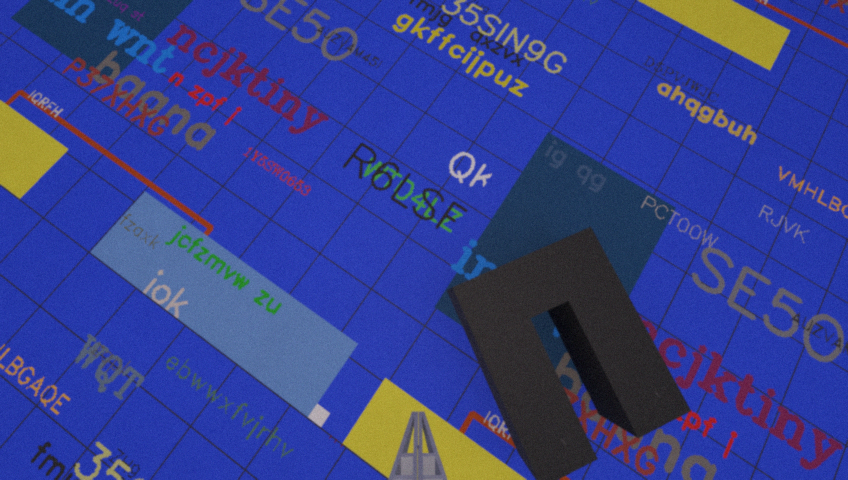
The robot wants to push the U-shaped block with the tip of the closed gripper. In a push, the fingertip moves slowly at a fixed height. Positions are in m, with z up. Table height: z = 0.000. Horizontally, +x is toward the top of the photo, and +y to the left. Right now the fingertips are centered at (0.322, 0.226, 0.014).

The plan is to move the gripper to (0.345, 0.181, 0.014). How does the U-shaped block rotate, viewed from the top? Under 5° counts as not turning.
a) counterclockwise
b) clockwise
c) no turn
c

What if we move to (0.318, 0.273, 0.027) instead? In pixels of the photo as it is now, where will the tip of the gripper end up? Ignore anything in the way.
(303, 436)
